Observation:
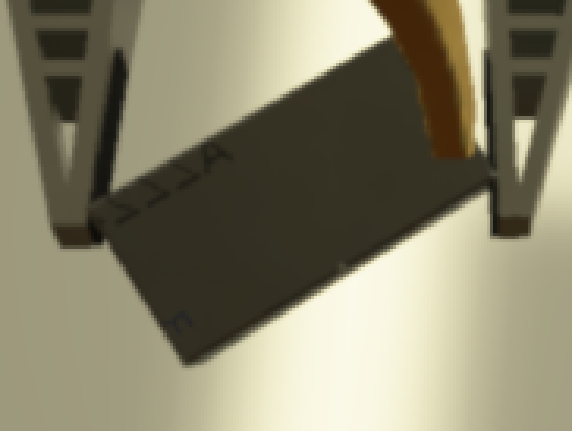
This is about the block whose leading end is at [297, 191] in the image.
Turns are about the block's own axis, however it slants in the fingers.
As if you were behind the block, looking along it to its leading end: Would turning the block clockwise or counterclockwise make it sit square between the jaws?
counterclockwise

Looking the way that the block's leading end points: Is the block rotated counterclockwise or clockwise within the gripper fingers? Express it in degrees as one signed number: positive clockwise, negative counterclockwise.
30

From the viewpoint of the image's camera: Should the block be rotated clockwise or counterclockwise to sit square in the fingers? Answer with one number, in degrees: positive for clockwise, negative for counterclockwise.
30
